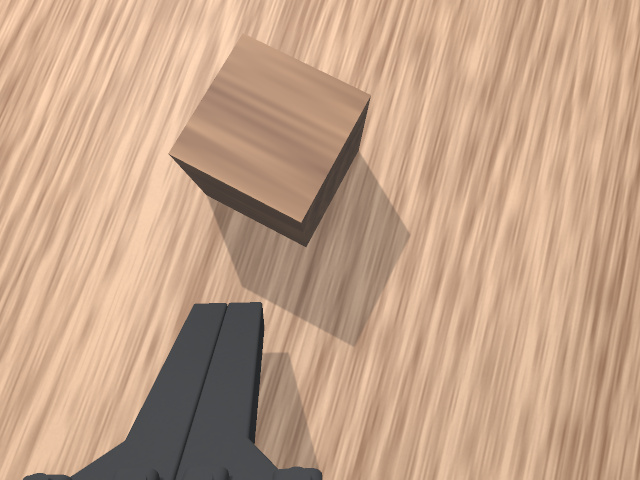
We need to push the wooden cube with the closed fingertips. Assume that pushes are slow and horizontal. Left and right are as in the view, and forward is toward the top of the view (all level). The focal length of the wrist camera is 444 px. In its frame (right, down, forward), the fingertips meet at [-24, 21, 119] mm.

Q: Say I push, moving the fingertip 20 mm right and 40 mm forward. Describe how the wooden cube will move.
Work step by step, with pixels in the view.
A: The push goes from [229, 316] to [304, 172].
In the view, it goes mostly up.
The center of mass is at [277, 151]. Projected to the push's height, it's at [279, 156].
The push's line passes right of the center of mass.
Pushing up, right of the center of mass, turns it counterclockwise.
Answer: It slides, and turns counterclockwise by about 35° (seen from above).
